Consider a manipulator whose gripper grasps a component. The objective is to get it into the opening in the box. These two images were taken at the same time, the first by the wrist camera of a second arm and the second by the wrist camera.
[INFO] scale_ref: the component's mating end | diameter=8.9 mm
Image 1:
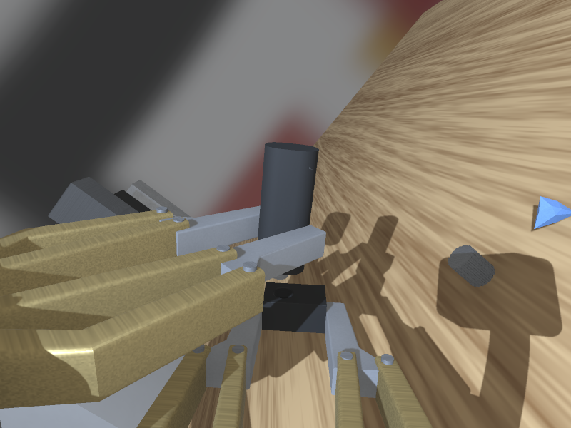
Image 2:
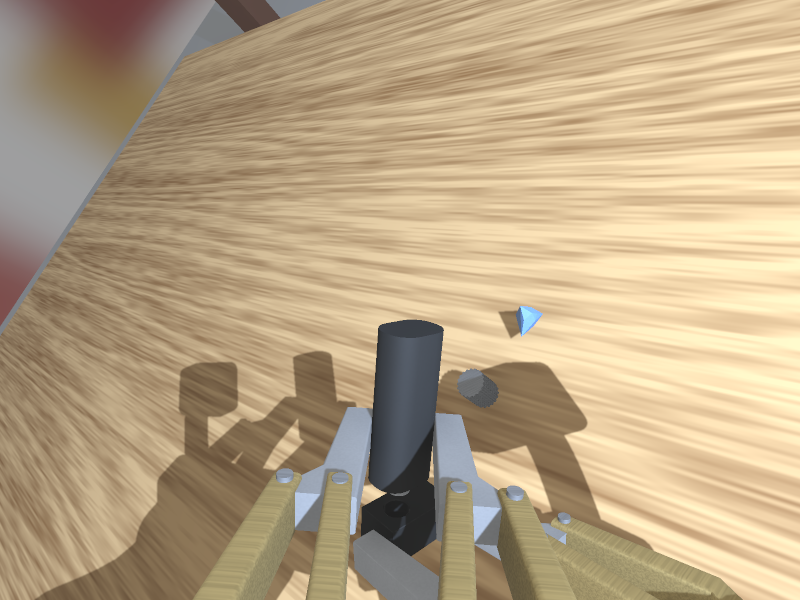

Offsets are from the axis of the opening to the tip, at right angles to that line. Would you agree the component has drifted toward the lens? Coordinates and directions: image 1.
Yes
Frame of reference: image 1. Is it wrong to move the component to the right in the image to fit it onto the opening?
No
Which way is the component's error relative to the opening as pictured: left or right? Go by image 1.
Left
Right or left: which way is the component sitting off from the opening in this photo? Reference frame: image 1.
left
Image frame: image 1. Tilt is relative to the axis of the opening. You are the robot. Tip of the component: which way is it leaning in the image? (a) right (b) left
b
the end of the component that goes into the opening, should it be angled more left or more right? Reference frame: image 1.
right
